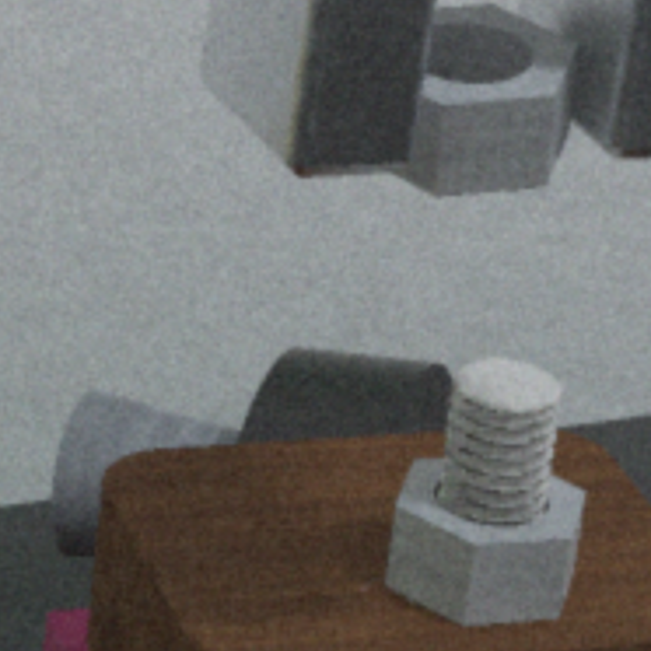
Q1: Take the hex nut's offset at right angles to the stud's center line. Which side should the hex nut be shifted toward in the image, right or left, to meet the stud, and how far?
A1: Right, 8.1 mm
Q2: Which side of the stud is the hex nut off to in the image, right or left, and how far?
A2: Left, 8.1 mm
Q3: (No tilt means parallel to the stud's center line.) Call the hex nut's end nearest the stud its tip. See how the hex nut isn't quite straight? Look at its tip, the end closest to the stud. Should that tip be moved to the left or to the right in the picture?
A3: Left
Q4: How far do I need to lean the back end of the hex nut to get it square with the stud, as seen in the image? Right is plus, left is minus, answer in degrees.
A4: 3°
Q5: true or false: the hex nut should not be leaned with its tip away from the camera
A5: true
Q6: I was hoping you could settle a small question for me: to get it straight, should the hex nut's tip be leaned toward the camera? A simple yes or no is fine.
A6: Yes
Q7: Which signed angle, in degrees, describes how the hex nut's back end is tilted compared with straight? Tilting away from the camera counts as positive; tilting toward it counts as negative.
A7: -7°
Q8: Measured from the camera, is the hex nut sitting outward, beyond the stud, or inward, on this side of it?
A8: Inward
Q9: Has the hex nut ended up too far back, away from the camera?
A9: No
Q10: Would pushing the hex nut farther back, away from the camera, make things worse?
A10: No
